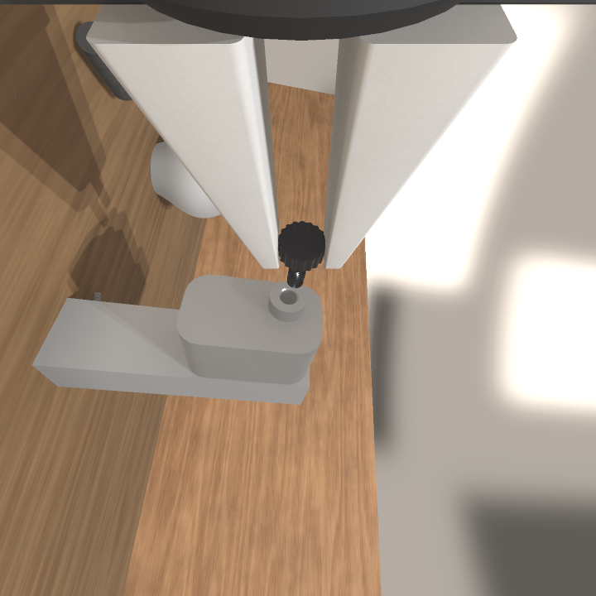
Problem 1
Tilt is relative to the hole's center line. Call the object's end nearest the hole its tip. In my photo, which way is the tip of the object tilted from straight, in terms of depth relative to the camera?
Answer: Away from the camera

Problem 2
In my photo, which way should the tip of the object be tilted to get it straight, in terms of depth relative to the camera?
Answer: Toward the camera

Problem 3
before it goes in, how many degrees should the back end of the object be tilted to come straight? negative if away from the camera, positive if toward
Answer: -9°

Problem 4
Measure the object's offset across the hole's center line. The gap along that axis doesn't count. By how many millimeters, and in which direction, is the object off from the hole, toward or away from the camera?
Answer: 3.8 mm away from the camera

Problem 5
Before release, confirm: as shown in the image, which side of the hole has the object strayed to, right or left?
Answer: Right
